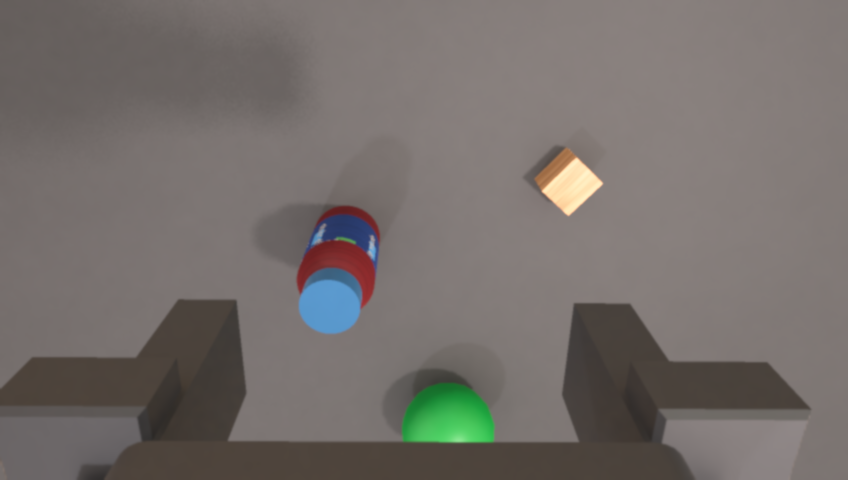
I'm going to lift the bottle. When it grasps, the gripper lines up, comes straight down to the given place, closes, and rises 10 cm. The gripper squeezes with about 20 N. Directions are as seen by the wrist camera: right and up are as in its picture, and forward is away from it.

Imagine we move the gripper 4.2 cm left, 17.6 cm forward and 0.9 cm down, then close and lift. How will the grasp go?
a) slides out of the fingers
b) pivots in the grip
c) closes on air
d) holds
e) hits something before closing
d

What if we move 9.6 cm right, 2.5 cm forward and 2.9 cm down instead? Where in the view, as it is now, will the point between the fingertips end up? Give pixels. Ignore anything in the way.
(796, 448)

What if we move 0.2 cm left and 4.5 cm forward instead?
(402, 319)

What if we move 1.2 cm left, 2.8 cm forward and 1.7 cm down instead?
(362, 396)

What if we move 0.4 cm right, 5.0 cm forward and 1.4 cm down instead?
(424, 365)
